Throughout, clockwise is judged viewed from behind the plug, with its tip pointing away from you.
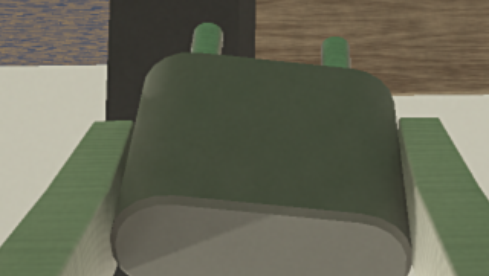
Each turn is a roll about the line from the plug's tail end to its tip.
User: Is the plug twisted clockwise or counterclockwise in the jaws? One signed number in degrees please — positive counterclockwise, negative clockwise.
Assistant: -7.5
